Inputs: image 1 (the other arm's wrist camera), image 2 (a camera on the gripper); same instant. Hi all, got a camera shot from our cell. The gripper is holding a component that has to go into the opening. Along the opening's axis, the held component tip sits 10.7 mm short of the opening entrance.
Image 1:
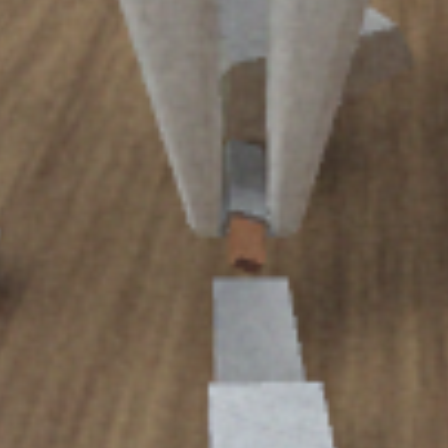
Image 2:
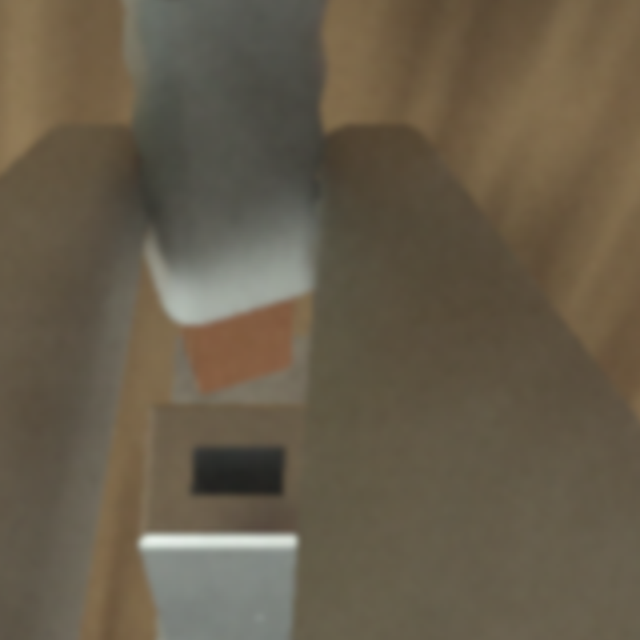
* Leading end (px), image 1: [247, 265]
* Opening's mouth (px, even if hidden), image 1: [248, 301]
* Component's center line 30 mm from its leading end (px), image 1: [242, 168]
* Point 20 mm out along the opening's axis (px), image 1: [239, 226]
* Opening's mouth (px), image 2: [238, 470]
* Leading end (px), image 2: [238, 362]
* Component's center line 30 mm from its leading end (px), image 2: [223, 8]
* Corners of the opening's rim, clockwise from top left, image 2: [193, 445], [285, 445], [284, 496], [190, 496]
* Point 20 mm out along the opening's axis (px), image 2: [211, 296]
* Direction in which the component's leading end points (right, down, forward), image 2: [-0.05, 0.53, 0.85]
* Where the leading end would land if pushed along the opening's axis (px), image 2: [250, 450]
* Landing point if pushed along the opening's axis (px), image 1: [252, 308]
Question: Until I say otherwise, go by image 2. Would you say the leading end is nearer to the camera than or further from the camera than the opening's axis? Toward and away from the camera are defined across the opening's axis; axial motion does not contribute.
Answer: Further
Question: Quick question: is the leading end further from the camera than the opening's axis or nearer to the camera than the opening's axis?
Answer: Further
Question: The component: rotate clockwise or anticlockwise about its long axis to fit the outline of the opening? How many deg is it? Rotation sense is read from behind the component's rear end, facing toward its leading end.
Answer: Clockwise, 20.1°
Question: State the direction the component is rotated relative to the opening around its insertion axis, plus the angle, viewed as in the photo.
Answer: counterclockwise, 20.1°
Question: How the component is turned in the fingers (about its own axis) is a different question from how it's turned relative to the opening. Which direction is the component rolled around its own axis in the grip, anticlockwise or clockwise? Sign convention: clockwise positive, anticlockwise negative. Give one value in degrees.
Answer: -20.1
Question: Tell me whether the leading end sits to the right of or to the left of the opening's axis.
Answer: Right
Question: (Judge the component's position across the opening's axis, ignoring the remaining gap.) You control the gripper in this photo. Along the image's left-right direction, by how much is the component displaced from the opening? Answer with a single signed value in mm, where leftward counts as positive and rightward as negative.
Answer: -0.8 mm
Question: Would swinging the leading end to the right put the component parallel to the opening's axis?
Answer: Yes
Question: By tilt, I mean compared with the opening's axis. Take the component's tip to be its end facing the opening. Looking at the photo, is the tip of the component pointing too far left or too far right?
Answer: It's pointing too far left.
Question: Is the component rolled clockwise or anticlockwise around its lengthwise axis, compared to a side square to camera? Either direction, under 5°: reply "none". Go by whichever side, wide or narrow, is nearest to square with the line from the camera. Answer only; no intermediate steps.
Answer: Anticlockwise
